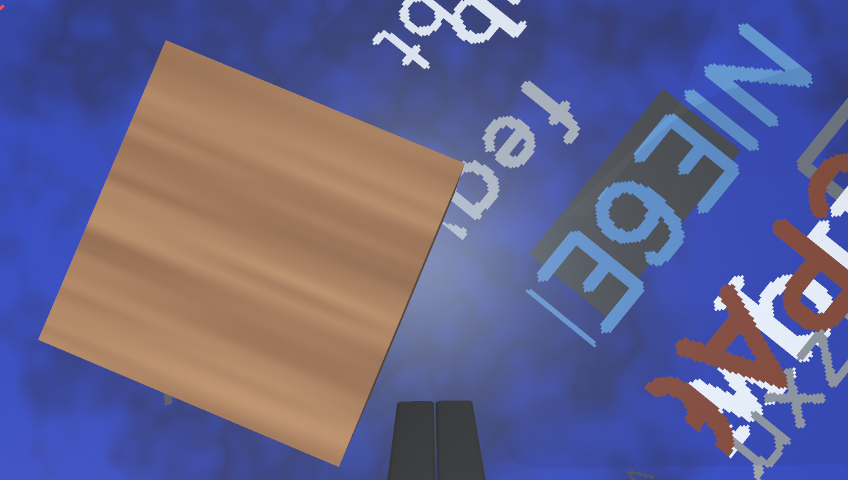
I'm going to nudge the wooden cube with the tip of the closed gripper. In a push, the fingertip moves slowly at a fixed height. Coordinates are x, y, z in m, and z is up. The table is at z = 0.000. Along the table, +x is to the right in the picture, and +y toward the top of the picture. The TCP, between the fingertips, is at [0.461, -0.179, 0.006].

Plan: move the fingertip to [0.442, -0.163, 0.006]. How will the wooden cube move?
It slides, and turns clockwise by about 20° (seen from above).

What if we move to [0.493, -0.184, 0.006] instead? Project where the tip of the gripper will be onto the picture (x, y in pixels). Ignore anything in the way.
[633, 458]

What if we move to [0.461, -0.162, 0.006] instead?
[435, 322]

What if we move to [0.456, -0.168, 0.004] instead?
[401, 355]
